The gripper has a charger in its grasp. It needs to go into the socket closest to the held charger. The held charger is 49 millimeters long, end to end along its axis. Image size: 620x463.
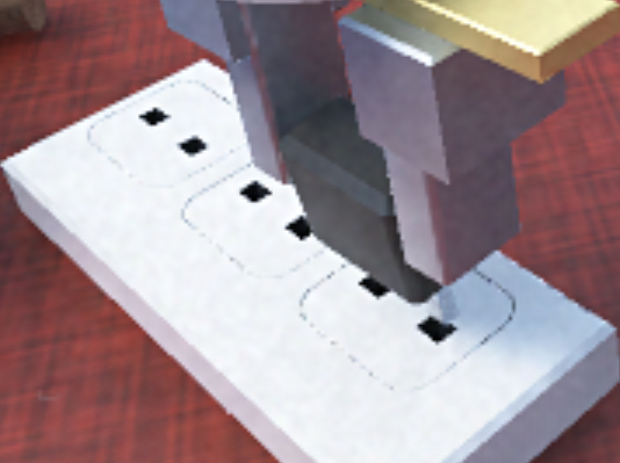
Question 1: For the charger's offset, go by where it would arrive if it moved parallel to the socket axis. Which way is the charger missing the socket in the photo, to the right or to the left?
It's missing it to the right.
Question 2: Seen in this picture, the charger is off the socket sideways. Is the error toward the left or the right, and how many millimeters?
Toward the right, 1.7 mm
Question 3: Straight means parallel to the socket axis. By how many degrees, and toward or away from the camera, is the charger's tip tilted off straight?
5 degrees, away from the camera.
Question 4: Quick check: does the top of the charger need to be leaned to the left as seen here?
No.
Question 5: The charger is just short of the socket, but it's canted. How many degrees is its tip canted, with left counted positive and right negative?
-4°
